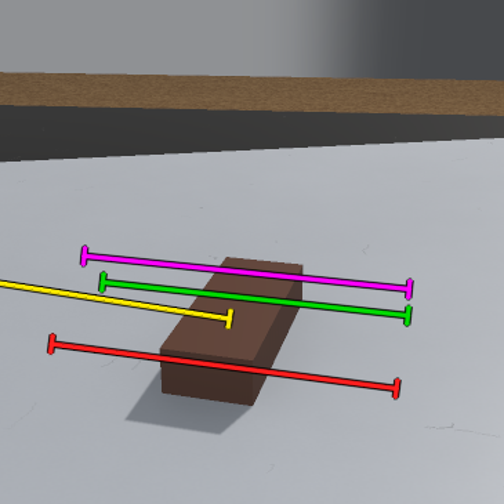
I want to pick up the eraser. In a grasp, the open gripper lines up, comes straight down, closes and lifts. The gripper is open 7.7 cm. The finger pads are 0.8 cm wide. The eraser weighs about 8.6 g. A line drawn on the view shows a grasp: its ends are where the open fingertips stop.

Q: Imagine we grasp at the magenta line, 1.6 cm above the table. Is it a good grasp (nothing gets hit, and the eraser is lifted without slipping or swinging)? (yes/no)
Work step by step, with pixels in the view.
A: Open fingertips: (84, 256) and (409, 289)
Way in: clear.
Between the pads: nothing. They close 0.6 cm short of it.
Answer: no
